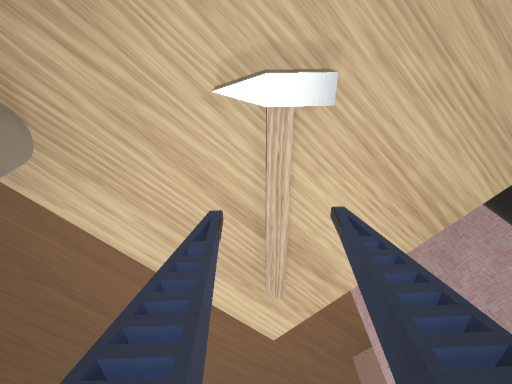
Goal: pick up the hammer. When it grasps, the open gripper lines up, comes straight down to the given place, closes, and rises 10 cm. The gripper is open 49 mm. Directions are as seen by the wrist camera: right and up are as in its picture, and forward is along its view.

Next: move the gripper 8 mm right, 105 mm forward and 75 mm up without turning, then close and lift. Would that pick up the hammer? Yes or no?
Yes

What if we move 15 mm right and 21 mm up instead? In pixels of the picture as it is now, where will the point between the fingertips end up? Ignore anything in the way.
[309, 167]

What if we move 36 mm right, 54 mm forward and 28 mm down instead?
[325, 249]
